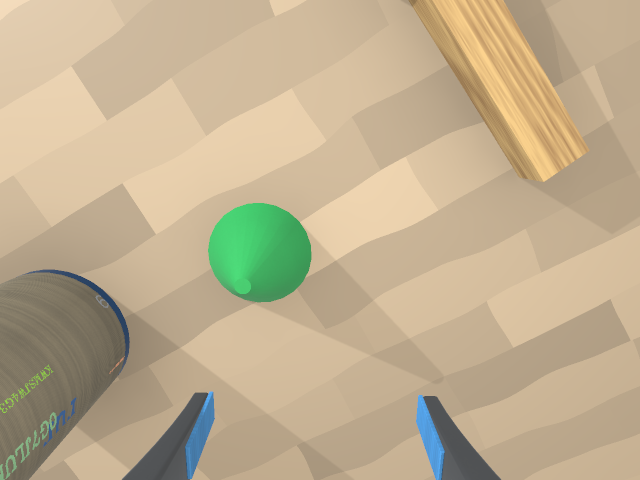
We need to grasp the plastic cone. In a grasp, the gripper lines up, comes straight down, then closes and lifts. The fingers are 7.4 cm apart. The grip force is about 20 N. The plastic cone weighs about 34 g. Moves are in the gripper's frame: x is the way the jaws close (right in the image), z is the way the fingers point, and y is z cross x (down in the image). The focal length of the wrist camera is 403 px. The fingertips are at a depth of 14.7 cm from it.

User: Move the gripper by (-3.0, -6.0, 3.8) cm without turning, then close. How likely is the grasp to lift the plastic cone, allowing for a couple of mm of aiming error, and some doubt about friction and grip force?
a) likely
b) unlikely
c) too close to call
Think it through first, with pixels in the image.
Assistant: Open fingertips: (159, 223) and (335, 226)
Their height above the table: 3.0 cm
Way in: clear.
Between the pads: nothing. They close 0.4 cm to the side of it.
Answer: b

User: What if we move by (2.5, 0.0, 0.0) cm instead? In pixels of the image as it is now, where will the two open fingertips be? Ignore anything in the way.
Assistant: (281, 405) and (484, 408)

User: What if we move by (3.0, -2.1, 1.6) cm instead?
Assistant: (299, 332) and (487, 335)

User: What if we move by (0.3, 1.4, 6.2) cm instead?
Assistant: (251, 352) and (392, 355)

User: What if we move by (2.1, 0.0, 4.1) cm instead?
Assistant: (282, 349) and (441, 351)

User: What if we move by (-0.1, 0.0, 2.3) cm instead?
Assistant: (226, 369) and (401, 372)

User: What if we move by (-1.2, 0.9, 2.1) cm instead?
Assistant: (199, 389) and (375, 392)

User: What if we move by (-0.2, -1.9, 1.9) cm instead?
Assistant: (218, 332) and (403, 335)
